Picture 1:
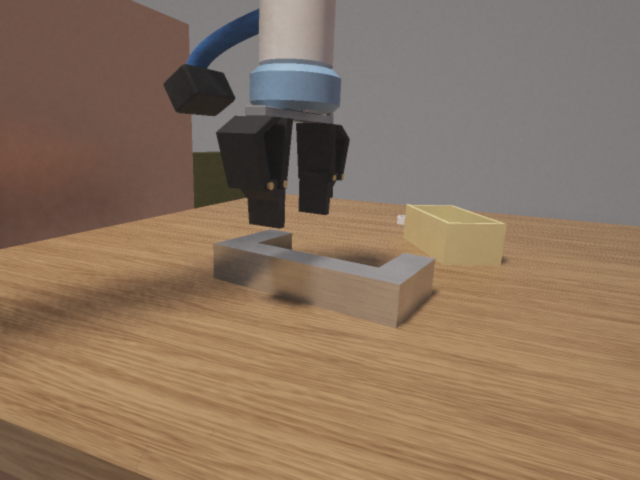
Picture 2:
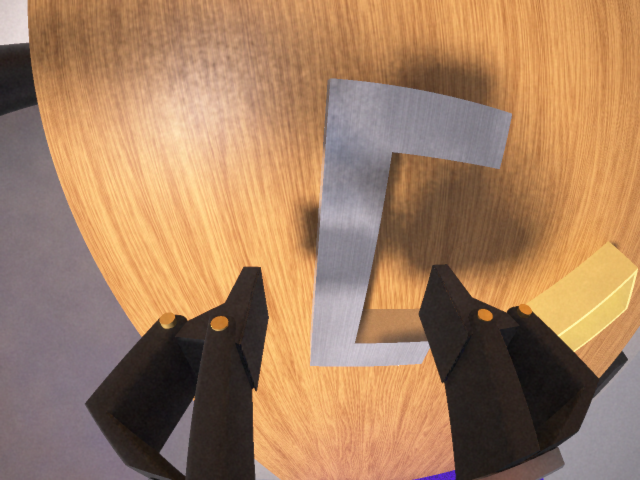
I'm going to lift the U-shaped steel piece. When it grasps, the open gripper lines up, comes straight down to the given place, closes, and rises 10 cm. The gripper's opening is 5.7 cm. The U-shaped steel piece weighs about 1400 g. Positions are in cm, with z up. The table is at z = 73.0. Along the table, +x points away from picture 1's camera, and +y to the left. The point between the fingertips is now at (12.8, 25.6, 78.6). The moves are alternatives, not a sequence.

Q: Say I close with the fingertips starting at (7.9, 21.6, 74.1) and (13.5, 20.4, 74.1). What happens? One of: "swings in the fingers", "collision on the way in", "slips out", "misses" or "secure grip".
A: swings in the fingers

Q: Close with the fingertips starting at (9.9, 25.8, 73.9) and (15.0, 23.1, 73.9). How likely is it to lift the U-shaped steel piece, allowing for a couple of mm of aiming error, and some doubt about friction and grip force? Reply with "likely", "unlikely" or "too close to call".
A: likely

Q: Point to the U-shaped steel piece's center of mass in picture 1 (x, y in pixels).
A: (313, 271)
